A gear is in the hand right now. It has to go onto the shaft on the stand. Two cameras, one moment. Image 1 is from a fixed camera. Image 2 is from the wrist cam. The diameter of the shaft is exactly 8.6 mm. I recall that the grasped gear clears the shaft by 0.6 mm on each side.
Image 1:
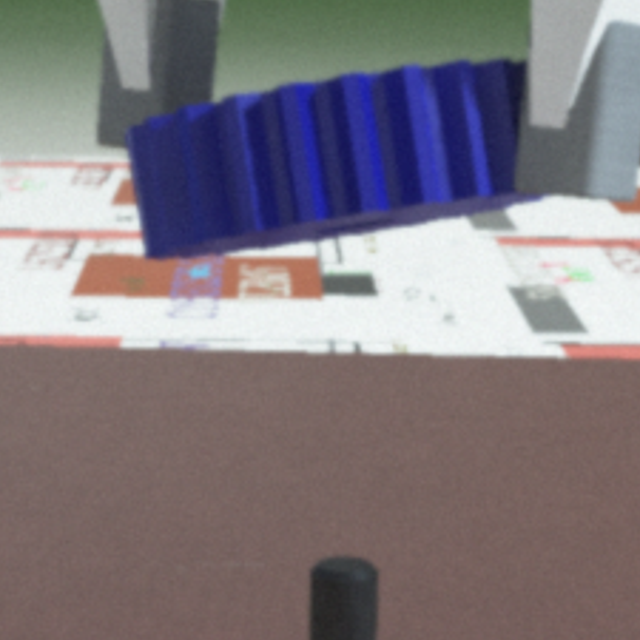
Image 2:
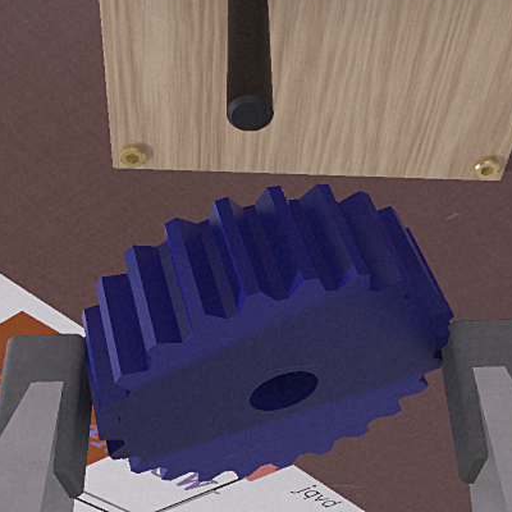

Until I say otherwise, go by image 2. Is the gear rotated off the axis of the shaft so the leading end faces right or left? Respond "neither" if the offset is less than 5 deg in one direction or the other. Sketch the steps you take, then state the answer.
Leading end at (254, 303)
10 mm back along its center line: (273, 361)
If it were straight, that would be at (255, 361)
The difference has a component of 18.5 px right
At about 7.17 px/mm, that's 18.5 / 7.17 = 2.6 mm
Its back end leans asin(2.6 / 10) = 15° that way, so its leading end points left
=> left
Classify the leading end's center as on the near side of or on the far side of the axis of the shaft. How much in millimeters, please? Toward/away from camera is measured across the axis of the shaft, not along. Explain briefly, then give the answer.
Image 2: leading end at (254, 303), shaft at (250, 116)
Image 1: leading end at (354, 226), shaft at (344, 564)
Let g be the gap along the axis, d the offset away from image 2's camera, and s the offset to the right in image 2
s ≈ 0.1 mm
In image 2 it looks 27.4 mm out along the axis: 0.64 g + 0.76 d = 27.4
In image 1 it looks 40.2 mm out along the axis: 0.96 g + 0.23 d + 0.17 s = 40.2
Solving: g = 41.6 mm, d = 1.0 mm
=> 1.0 mm to the far side
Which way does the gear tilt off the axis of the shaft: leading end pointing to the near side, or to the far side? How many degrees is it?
3 deg to the near side
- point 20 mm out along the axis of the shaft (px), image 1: (347, 405)
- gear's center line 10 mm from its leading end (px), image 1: (341, 142)
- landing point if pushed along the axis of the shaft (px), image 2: (250, 119)
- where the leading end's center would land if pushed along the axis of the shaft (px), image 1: (347, 562)
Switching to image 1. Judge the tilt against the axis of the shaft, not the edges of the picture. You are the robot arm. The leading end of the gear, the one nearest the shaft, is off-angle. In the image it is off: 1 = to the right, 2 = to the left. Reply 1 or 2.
1
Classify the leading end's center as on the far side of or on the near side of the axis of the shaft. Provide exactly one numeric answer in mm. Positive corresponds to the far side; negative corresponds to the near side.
0.5
